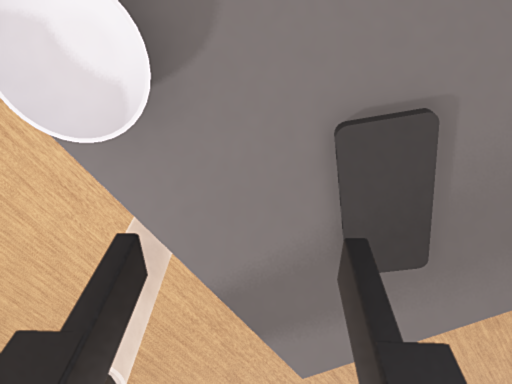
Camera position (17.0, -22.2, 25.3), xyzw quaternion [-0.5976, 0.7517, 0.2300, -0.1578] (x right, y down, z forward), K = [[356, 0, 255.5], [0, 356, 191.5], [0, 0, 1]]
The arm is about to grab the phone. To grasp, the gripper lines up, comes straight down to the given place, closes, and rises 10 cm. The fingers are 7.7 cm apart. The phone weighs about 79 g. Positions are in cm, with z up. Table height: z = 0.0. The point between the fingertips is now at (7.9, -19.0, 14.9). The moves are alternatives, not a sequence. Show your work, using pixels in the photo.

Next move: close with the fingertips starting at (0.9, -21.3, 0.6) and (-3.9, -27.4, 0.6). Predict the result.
Open fingertips: (302, 195) and (381, 228)
Their height above the table: 0.6 cm
Way in: a finger hits the phone at (383, 242).
Answer: A finger hits the phone on the way in.

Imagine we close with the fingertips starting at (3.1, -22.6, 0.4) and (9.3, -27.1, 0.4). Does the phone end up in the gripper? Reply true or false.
Open fingertips: (314, 168) and (366, 76)
Their height above the table: 0.4 cm
Way in: clear.
The fingers overlap it by 0.5 cm from their tips.
They meet a corner or a slope.
That's too steep for friction to hold.
Answer: false

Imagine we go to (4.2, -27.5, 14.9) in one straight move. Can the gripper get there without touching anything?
Path of the gripper's tip: (241, 257) to (466, 291)
Height above the table: 14.9 cm to 14.9 cm
Nothing is in the way.
Answer: Yes
